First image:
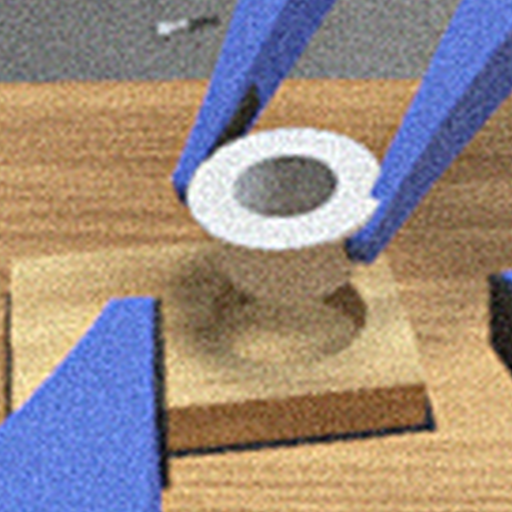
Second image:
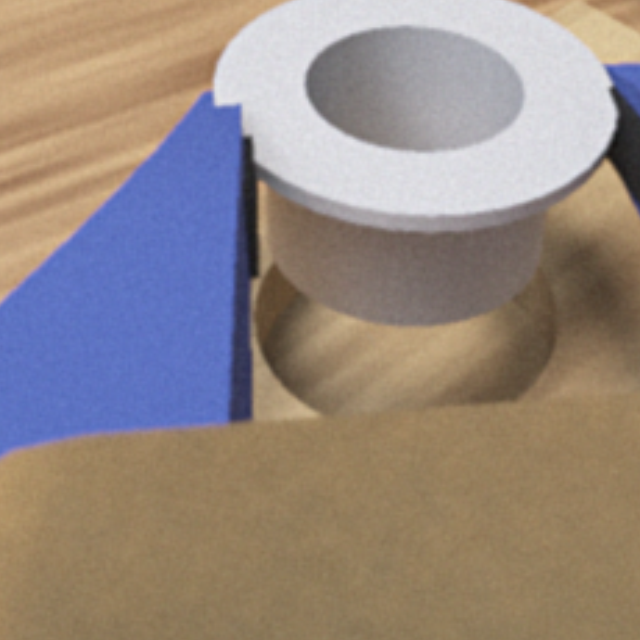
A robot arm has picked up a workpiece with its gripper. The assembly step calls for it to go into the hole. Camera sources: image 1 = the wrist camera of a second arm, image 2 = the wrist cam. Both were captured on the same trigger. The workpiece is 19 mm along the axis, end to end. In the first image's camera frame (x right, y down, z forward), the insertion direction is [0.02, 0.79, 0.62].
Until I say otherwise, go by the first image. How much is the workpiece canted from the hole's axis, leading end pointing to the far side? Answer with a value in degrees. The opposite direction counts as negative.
+2
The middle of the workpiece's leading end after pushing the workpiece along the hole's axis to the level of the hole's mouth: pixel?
x=292, y=308
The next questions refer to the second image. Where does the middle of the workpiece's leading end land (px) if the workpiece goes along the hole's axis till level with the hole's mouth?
x=403, y=319
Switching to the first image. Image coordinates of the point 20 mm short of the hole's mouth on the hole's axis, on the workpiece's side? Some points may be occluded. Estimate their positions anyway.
x=288, y=240
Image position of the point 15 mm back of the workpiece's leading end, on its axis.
x=287, y=201
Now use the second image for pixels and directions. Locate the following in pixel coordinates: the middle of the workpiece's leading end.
x=403, y=228
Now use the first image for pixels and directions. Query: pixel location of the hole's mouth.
x=287, y=311
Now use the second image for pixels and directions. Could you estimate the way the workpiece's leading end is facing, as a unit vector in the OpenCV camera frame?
[-0.03, 0.83, 0.55]
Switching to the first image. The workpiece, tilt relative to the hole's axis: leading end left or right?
Right
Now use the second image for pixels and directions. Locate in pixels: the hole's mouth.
x=405, y=310
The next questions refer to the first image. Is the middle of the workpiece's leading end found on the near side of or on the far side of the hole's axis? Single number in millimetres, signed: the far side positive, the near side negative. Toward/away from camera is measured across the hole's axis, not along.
+1.1
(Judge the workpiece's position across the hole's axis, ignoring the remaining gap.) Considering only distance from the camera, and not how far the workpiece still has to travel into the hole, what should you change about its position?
Move it closer to the camera
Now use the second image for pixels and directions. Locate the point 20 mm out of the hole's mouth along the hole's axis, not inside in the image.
x=405, y=186
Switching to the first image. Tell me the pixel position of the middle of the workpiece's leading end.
x=293, y=255
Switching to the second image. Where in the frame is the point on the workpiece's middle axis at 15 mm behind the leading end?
x=411, y=119
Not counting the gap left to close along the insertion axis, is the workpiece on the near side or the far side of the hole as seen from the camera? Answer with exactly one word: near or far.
near
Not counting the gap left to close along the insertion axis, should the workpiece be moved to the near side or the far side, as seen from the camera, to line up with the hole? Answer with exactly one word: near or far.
far
